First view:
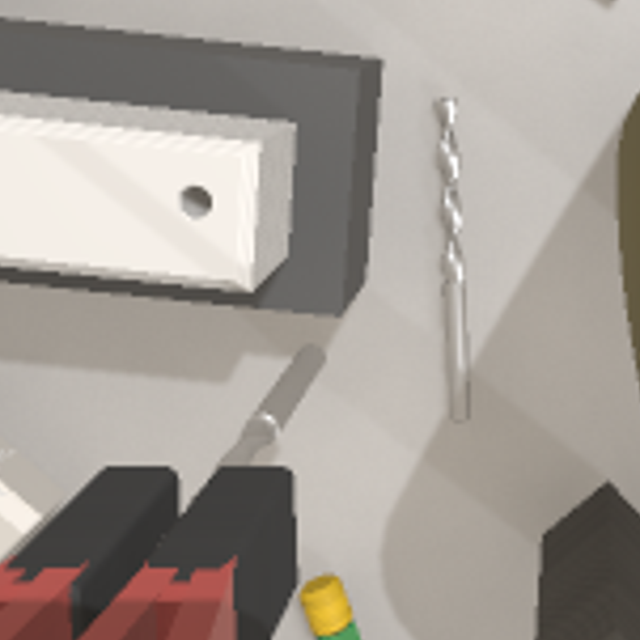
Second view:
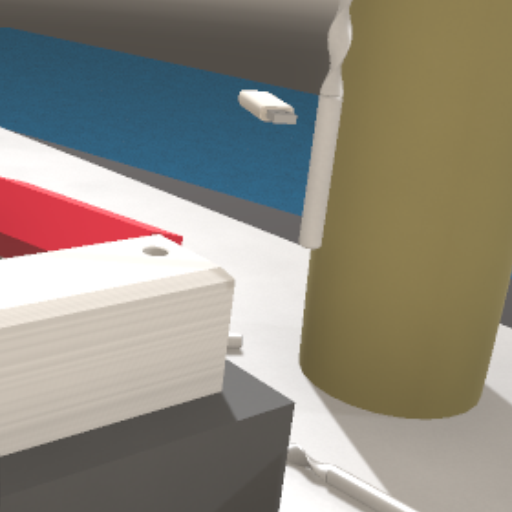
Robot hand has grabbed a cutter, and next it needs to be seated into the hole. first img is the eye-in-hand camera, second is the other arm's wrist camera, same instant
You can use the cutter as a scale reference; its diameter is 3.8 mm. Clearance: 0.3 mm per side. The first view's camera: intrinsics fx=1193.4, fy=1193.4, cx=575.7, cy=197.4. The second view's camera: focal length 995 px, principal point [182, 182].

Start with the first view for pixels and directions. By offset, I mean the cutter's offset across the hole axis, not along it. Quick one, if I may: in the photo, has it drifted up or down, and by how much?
Down, 20.6 mm
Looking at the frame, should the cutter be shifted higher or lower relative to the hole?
Higher
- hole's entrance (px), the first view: [195, 202]
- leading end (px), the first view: [312, 356]
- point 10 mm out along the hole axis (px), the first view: [170, 217]
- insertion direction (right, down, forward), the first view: [0.00, -0.19, 0.98]
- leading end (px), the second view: [309, 246]
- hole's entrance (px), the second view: [155, 251]
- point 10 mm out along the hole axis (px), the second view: [160, 196]
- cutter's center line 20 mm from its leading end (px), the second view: [326, 132]
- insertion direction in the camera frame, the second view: [-0.10, 0.96, 0.28]
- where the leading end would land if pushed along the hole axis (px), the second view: [305, 272]
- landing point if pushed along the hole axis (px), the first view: [319, 345]
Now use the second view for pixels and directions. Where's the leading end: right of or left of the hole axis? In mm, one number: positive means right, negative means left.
26.3
